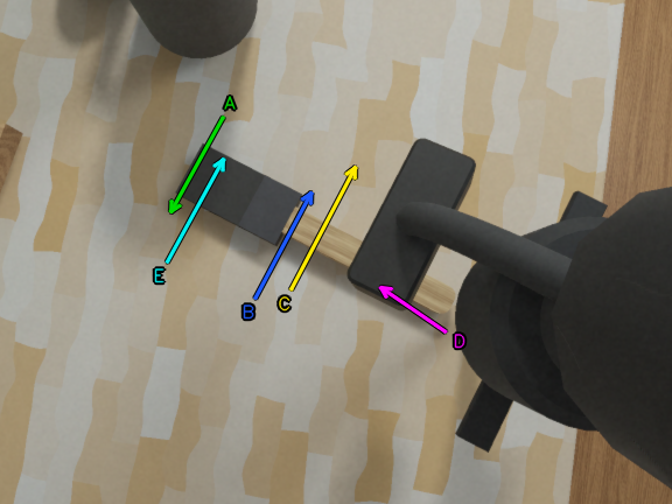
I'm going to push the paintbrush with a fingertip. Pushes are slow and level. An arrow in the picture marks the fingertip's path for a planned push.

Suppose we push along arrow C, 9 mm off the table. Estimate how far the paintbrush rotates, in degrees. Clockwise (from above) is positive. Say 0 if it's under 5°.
-38
